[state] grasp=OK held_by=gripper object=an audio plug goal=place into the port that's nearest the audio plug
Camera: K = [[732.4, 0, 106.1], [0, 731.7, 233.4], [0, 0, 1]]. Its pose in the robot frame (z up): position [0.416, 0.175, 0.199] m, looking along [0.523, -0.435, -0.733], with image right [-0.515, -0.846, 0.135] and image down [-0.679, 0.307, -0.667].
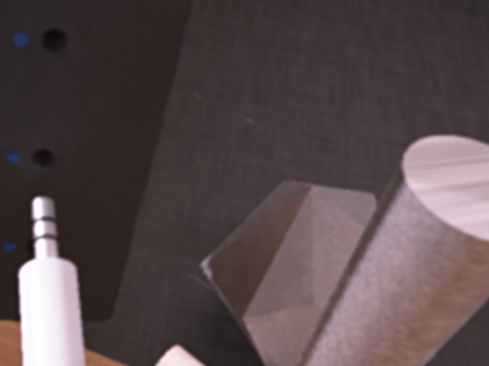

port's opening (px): (43, 157)
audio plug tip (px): (43, 201)
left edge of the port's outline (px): (31, 158)
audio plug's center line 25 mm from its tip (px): (52, 336)
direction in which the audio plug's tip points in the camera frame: [-0.10, -0.83, 0.54]
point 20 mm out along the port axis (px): (47, 250)
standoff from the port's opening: 0.003 m
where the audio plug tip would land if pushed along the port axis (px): (42, 188)
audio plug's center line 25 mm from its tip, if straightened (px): (48, 323)

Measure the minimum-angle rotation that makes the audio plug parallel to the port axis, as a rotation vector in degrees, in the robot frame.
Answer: [4, 7, -2]

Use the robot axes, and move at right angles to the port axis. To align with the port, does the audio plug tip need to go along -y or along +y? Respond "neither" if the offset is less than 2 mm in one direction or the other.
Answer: neither

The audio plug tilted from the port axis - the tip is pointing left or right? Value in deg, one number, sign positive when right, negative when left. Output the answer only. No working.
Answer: -1

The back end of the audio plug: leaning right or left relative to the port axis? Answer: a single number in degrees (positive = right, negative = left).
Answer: 1

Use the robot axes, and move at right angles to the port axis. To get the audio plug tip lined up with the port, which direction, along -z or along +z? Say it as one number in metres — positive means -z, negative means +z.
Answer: -0.007

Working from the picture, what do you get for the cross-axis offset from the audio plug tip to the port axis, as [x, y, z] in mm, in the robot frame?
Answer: [0.2, 0.4, 7.1]

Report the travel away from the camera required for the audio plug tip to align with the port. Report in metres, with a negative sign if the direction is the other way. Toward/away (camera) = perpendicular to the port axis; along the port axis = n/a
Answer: -0.007

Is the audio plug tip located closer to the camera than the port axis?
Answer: no

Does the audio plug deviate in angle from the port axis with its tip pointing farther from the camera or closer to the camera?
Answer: closer
